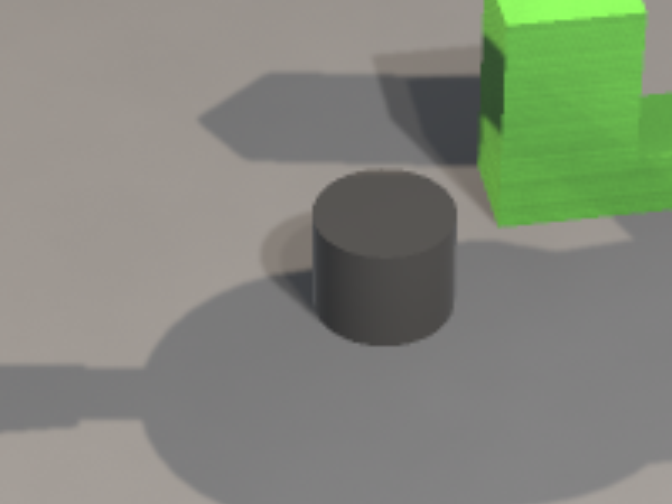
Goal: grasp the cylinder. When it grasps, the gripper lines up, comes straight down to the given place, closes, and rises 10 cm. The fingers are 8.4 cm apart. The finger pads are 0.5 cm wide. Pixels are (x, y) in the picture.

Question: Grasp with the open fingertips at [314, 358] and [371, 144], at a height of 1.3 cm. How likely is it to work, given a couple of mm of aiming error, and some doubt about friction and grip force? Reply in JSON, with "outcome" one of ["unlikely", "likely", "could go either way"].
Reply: {"outcome": "could go either way"}
